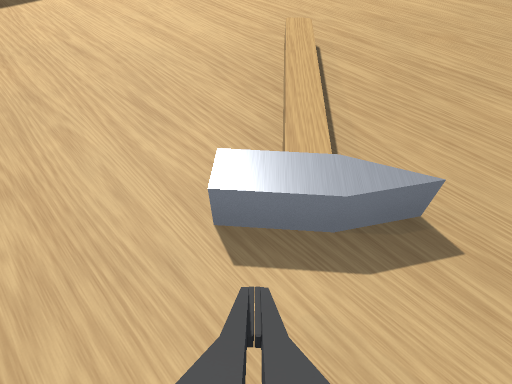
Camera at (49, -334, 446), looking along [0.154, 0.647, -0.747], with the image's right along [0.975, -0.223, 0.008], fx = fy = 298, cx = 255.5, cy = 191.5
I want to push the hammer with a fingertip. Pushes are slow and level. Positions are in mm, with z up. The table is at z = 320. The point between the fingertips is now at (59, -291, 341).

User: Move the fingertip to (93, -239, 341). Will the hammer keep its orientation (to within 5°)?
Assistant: Yes

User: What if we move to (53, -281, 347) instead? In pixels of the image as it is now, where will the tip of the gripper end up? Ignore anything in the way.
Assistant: (232, 263)

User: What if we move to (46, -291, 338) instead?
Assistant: (218, 303)

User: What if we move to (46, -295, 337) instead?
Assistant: (221, 315)

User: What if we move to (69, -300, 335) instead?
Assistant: (286, 316)
